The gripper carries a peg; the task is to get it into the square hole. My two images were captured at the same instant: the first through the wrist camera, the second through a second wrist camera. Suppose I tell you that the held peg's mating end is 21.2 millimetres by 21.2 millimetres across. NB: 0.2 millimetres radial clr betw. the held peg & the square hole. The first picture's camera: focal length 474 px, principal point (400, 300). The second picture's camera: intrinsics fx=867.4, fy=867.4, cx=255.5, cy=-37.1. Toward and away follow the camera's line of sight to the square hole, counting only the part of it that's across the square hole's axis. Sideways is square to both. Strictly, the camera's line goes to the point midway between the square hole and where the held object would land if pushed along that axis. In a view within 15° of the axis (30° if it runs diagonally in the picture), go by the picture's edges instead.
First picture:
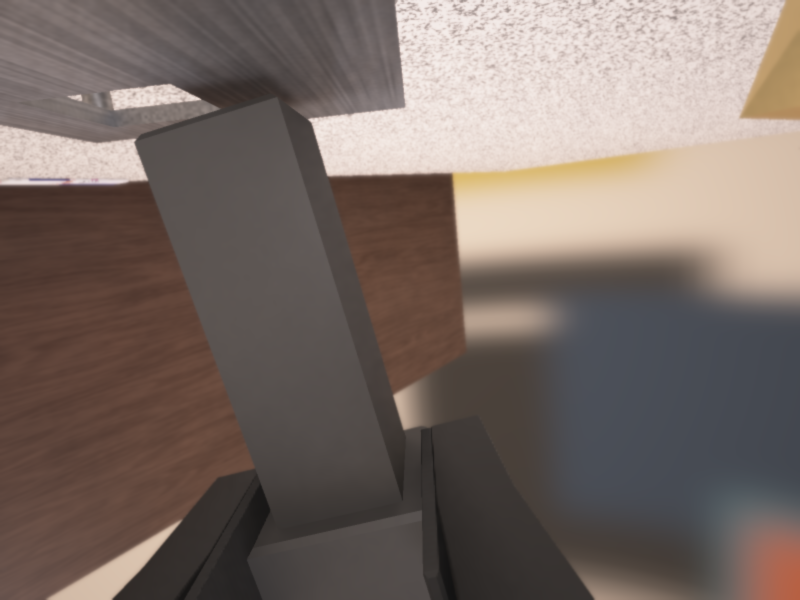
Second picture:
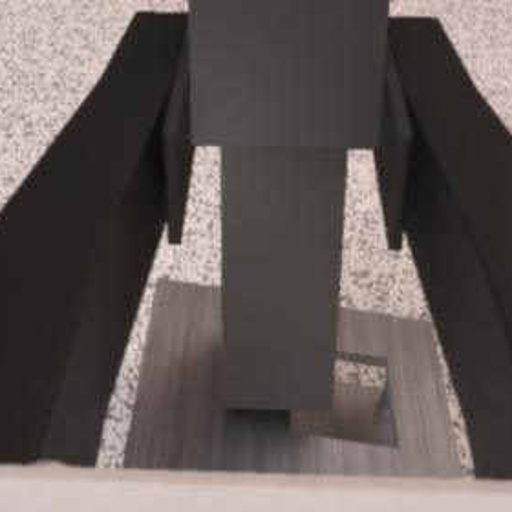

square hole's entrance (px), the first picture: (137, 108)
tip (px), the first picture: (231, 124)
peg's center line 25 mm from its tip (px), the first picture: (281, 275)
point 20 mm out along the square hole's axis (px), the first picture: (163, 236)
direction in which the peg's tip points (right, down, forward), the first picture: [-0.27, -0.94, -0.19]
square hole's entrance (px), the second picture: (342, 393)
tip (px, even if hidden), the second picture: (277, 367)
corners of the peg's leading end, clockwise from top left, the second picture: (232, 329), (322, 331), (327, 410), (227, 407)
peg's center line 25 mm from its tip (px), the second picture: (279, 273)
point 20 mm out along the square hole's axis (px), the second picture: (364, 322)
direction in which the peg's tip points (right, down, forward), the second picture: [-0.01, 0.92, 0.40]
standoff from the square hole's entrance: 3.9 mm
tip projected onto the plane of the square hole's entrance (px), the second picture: (274, 381)
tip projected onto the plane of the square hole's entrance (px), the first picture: (227, 98)
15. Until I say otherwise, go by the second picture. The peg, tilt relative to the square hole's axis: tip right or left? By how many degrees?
9° right
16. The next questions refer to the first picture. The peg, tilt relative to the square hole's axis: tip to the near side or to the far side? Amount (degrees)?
4° to the far side
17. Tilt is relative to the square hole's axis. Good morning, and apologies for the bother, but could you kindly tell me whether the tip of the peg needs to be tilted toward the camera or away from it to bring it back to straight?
Toward
